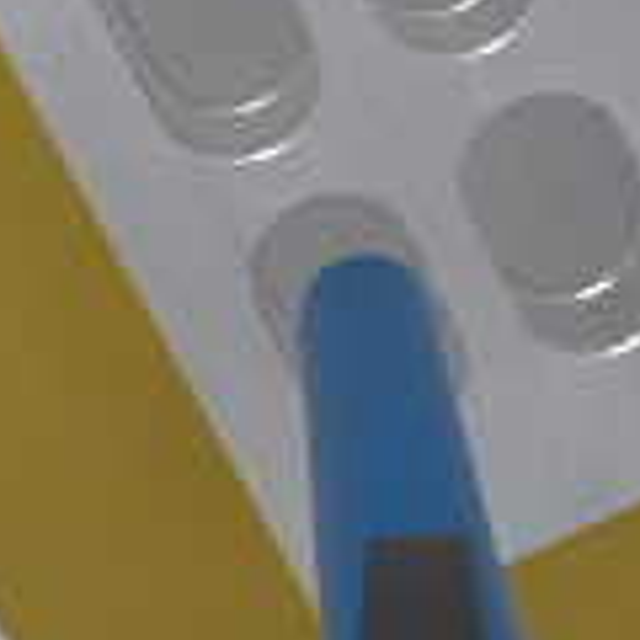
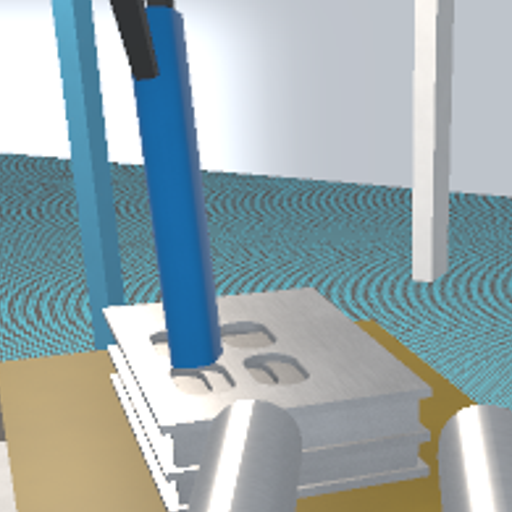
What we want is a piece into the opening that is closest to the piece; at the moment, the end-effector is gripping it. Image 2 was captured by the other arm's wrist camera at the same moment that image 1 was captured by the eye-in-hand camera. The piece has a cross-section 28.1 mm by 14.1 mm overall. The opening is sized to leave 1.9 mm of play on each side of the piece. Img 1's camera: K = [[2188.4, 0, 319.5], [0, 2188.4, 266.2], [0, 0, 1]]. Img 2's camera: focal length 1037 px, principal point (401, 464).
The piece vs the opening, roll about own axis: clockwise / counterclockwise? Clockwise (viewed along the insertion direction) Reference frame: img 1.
clockwise
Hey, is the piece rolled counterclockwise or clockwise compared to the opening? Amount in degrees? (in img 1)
clockwise, 21°
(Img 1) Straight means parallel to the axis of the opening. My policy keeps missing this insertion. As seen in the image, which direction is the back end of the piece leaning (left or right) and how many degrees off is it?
Left, 2 degrees
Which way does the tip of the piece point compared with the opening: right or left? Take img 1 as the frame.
Right
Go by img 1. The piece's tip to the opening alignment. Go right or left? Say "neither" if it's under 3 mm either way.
neither
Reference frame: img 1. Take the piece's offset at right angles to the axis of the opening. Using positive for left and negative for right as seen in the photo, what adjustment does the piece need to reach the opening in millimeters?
-0.9 mm
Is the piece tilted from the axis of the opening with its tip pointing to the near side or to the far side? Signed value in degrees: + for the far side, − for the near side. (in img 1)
8
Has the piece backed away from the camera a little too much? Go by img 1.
Yes
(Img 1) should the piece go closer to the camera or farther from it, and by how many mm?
closer to the camera, 2.7 mm
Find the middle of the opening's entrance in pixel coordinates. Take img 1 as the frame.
(362, 326)
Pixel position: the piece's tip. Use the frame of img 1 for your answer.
(369, 380)
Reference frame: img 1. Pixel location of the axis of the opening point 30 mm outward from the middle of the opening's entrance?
(401, 456)
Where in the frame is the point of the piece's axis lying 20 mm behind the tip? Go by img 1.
(380, 447)
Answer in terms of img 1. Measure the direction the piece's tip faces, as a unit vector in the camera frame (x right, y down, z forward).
[-0.03, -0.28, 0.96]
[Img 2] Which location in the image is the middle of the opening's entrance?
(202, 378)
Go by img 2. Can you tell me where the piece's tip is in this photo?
(197, 359)
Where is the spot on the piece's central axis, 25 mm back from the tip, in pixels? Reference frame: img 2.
(187, 281)
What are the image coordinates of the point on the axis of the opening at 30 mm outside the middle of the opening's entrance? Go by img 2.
(194, 289)
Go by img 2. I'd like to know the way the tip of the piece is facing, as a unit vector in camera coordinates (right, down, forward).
[0.06, 0.95, 0.31]
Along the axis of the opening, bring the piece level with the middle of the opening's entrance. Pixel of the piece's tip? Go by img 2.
(199, 381)
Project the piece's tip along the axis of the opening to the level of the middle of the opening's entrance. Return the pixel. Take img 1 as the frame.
(360, 350)
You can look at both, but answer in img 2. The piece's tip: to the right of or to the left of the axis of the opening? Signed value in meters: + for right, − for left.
-0.0009
